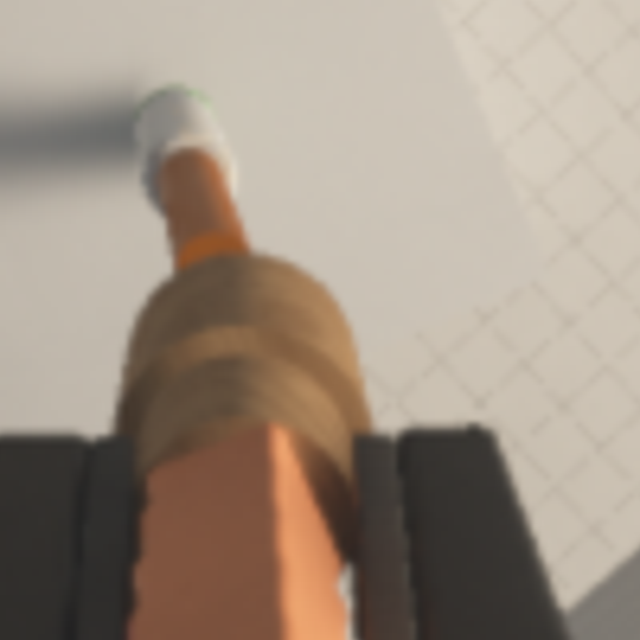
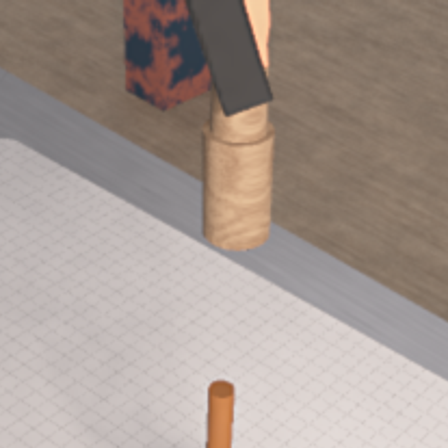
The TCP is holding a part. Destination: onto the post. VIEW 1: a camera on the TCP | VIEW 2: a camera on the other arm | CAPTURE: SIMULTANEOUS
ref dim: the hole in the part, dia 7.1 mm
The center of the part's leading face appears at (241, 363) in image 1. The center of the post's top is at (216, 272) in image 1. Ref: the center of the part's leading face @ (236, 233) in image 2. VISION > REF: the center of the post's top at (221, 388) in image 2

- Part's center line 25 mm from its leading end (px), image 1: (242, 464)
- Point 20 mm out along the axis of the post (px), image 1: (229, 318)
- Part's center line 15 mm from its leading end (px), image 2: (237, 168)
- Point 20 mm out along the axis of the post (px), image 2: (224, 324)
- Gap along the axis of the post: 44.2 mm
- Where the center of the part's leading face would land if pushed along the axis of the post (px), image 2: (227, 387)
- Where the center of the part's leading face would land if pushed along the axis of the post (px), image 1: (210, 254)

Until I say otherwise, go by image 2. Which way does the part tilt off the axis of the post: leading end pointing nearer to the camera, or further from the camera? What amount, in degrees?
2.8° nearer

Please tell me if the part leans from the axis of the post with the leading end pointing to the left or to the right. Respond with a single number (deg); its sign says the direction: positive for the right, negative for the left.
1.5

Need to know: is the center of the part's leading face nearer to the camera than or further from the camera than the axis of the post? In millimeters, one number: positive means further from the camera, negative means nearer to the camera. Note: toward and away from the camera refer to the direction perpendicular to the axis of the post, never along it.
0.8

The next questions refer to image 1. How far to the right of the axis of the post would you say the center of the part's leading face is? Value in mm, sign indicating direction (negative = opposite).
-0.5

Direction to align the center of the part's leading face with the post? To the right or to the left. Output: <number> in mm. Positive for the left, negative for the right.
-0.5
